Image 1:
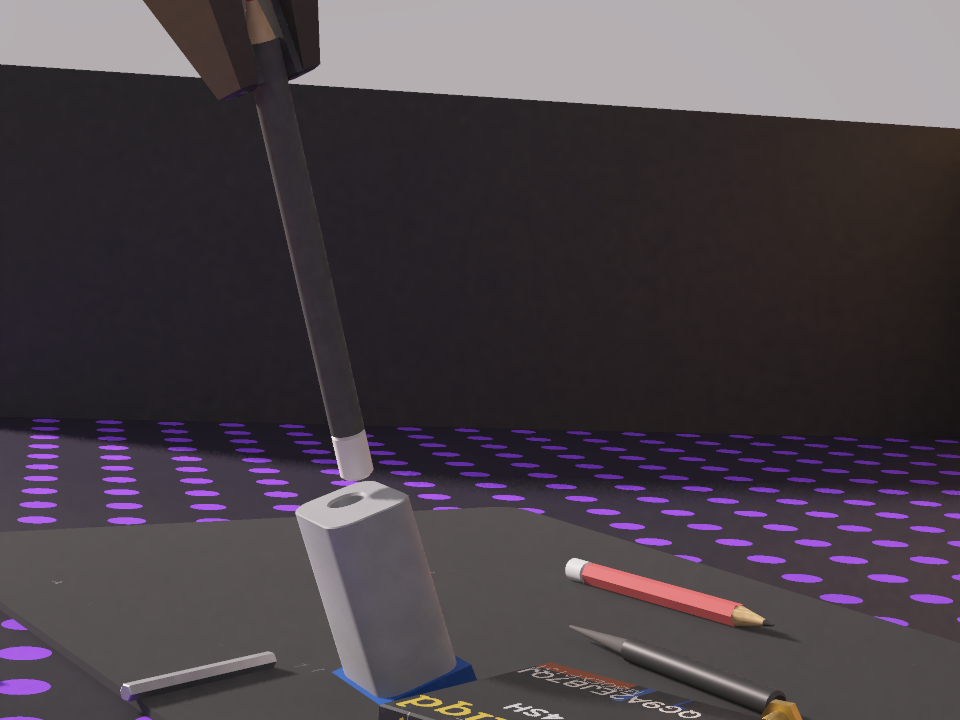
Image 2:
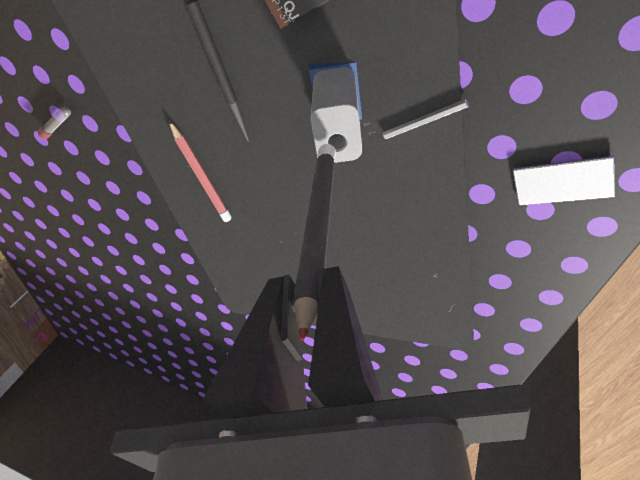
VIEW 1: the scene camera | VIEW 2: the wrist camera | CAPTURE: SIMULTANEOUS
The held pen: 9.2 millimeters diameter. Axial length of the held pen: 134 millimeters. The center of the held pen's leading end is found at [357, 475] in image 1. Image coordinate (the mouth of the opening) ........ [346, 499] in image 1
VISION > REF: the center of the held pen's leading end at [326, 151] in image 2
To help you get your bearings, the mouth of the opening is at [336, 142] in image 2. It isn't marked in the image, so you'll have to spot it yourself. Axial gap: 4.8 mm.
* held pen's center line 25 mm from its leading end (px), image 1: [338, 391]
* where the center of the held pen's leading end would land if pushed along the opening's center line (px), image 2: [327, 146]
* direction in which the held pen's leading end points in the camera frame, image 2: [0.08, -0.56, 0.82]
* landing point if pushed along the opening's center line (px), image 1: [362, 491]
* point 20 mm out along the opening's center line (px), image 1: [326, 431]
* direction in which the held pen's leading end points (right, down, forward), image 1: [0.18, 0.92, 0.34]
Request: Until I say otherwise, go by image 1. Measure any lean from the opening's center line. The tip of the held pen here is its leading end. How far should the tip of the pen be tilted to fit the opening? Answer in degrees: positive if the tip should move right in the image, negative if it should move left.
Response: +4°
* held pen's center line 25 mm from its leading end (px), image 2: [324, 171]
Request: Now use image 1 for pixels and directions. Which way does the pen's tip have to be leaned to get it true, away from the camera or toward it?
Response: Toward
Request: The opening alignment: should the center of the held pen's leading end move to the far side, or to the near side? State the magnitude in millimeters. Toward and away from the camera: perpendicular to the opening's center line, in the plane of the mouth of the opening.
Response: near side, 3.3 mm
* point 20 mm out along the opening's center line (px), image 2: [337, 162]
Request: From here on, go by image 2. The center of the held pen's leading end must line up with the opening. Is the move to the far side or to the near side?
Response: near side
